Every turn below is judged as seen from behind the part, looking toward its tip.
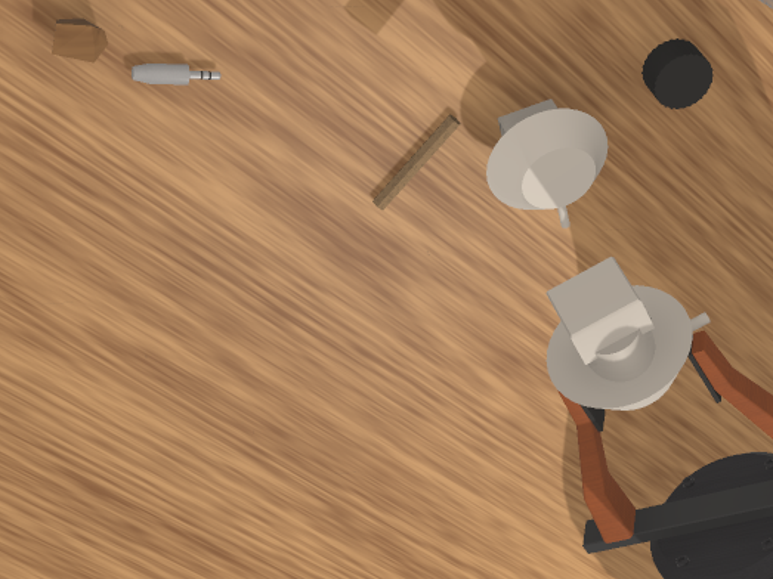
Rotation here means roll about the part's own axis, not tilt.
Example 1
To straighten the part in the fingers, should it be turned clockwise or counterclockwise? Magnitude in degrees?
25 deg counterclockwise
